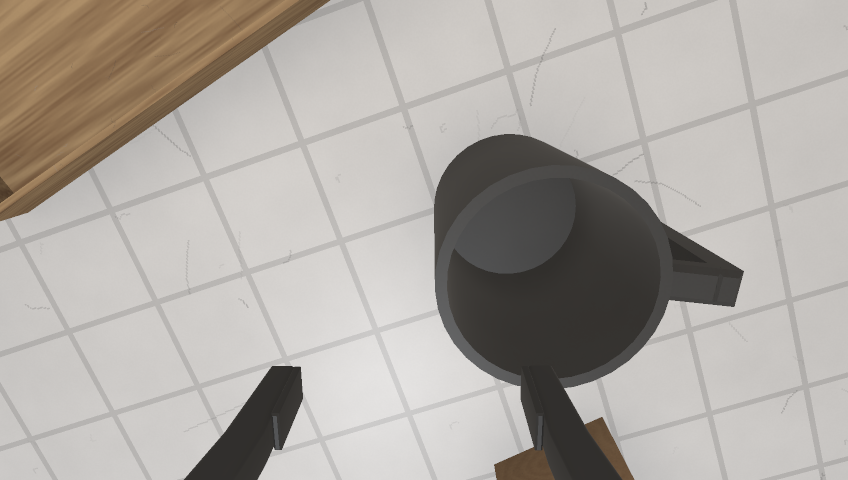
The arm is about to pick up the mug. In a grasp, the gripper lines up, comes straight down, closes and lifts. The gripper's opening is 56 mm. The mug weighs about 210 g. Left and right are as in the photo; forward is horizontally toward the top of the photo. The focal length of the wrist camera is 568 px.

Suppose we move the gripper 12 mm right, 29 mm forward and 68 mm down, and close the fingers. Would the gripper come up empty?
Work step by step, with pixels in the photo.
Open fingertips: (373, 214) and (529, 213)
Their height above the table: 60 mm
Way in: clear.
The fingers overlap it by 44 mm from their tips.
Width at the pads: 6 mm
Once gripped, the pads press on it head-on.
Weight: about 210 g
Center of mass: (539, 235), 39 mm horizontally from the middle of where it's gripped
The pads can hold that.
Answer: No
